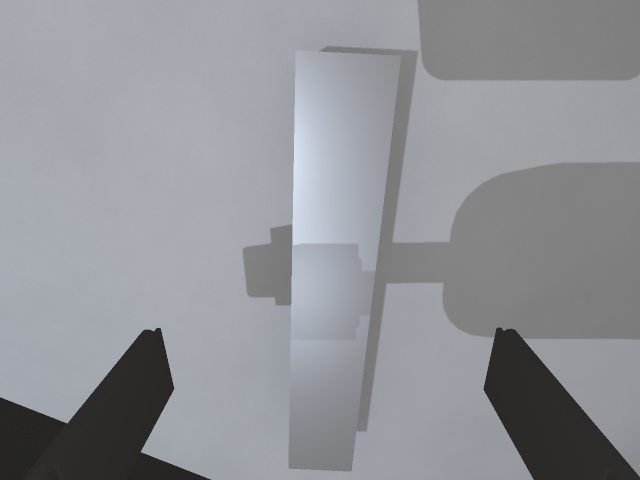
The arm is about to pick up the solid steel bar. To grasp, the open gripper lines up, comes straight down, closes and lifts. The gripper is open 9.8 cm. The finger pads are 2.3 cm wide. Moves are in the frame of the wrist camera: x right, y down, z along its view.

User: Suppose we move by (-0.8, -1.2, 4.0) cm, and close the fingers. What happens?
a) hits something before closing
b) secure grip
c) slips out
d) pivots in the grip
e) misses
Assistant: b

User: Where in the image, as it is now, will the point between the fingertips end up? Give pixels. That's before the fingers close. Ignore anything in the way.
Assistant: (306, 298)
